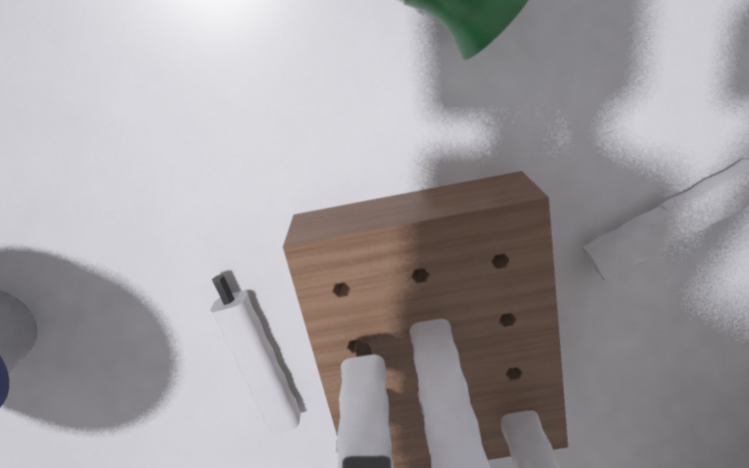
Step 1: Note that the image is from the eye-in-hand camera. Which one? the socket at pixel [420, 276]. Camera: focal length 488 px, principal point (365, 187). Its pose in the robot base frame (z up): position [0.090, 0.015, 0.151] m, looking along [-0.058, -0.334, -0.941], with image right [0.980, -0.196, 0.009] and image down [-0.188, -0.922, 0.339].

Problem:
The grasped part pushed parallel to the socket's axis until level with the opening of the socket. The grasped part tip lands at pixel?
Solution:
(363, 343)
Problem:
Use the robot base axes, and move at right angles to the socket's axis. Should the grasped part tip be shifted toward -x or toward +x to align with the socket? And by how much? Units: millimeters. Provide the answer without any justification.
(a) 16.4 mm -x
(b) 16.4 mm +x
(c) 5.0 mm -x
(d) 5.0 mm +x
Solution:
b
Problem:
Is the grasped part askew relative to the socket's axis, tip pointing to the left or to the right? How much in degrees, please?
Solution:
0°
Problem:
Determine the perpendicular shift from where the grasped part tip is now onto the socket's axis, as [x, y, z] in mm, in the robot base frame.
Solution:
[16.4, 15.5, 0.0]
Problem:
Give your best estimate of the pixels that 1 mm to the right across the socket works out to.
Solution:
4.4
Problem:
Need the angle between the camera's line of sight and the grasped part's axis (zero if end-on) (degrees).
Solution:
38
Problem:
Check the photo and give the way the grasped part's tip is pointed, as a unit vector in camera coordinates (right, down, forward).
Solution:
[-0.01, -0.34, 0.94]
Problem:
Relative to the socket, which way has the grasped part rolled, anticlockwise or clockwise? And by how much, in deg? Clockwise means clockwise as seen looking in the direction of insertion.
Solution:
2° clockwise
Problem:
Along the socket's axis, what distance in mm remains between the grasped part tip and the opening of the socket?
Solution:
2.0 mm
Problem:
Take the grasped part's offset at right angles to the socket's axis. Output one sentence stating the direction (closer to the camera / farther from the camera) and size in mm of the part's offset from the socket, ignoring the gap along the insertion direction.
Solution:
The part is 16.9 mm farther from the camera.
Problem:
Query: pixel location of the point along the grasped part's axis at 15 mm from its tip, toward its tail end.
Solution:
(364, 394)
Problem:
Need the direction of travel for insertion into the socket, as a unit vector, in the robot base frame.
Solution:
[0.00, 0.00, -1.00]
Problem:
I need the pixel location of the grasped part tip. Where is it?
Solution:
(363, 348)
